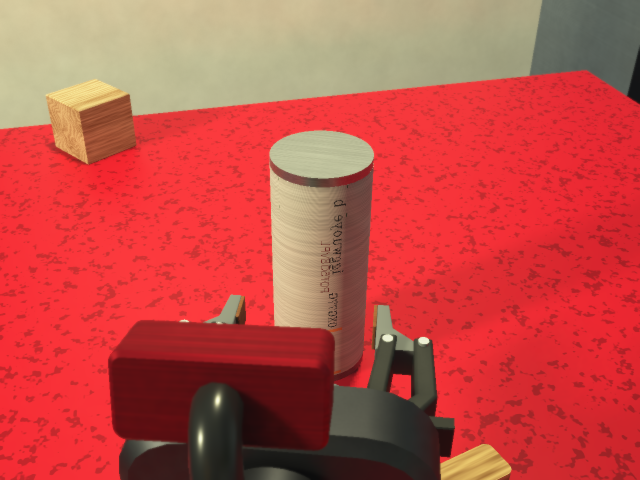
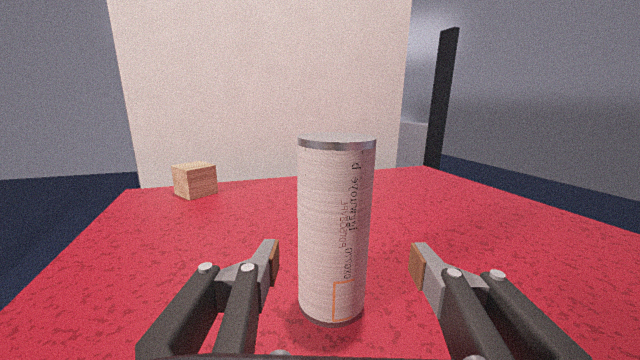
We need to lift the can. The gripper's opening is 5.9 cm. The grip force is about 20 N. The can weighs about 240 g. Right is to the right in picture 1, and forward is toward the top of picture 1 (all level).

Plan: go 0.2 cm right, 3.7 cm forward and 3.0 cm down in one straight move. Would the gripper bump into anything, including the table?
No
